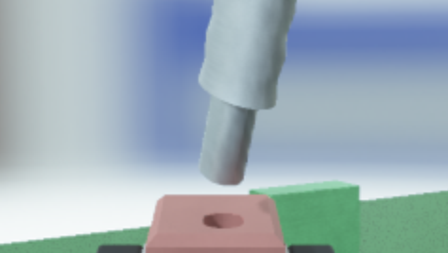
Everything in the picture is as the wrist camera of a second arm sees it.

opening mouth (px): (223, 220)
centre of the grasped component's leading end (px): (220, 175)
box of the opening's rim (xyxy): [203, 212, 243, 228]
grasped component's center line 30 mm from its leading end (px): (246, 38)
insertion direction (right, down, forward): [0.00, 0.97, 0.24]
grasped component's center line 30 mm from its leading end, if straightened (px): (220, 32)
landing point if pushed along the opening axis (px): (220, 219)
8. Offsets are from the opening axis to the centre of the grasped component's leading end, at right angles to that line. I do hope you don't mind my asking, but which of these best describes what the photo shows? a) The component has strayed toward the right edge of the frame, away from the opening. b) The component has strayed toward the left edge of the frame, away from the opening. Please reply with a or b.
b
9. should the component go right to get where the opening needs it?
yes
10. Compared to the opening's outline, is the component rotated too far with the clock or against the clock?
against
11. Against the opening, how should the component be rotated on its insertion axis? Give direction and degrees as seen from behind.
Clockwise 28°
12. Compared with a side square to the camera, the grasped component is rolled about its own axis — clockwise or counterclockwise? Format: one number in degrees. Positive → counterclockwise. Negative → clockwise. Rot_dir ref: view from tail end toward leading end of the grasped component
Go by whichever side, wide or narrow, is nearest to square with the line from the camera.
32
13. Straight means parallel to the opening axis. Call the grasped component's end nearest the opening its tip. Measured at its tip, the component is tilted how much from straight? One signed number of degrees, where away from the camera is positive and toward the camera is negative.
+10°
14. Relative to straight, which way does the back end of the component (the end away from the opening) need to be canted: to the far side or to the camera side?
Far side
